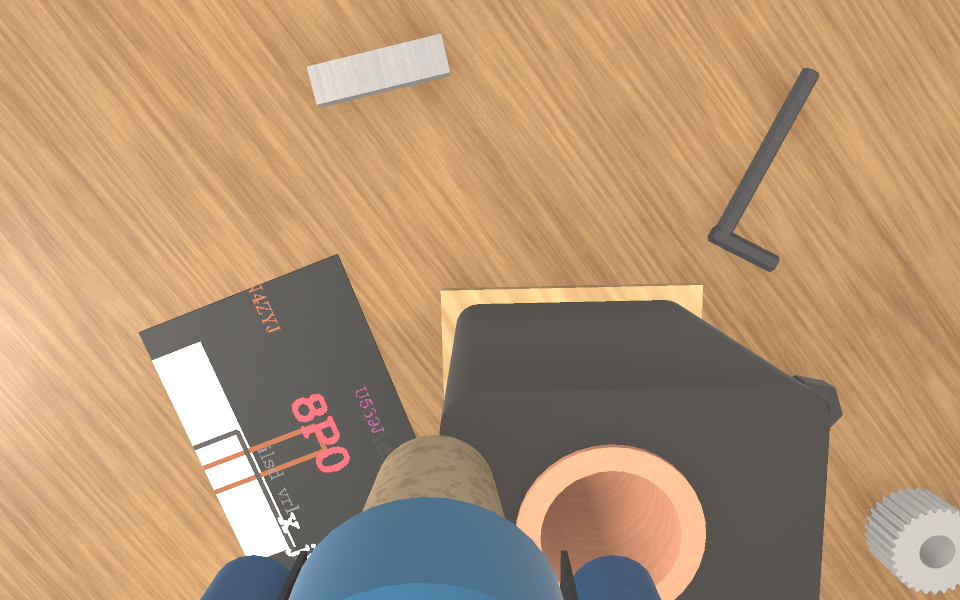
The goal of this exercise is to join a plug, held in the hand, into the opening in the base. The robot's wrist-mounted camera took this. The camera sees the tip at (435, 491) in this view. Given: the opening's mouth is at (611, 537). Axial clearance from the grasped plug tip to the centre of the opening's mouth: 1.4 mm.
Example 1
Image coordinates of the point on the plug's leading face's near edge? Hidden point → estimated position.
(426, 435)
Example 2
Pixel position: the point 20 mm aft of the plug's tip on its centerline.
(430, 569)
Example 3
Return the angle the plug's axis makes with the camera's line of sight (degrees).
26°
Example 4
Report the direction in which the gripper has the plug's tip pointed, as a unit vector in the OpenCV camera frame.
[-0.03, -0.20, 0.98]
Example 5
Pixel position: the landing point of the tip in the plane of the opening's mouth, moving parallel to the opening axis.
(435, 487)
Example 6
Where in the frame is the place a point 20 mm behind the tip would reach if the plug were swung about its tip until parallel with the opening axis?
(424, 564)
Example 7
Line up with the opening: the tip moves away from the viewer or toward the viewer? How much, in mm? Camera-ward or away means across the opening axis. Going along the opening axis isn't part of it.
away, 11 mm
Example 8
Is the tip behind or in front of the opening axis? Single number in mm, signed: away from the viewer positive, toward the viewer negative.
-11
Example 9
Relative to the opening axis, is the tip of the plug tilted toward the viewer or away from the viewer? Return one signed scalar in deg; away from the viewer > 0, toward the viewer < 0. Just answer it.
-2
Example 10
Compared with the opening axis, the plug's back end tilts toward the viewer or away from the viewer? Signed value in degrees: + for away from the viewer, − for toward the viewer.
2
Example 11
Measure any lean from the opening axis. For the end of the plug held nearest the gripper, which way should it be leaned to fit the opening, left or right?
left
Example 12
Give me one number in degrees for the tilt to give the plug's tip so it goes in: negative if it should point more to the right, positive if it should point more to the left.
-2°
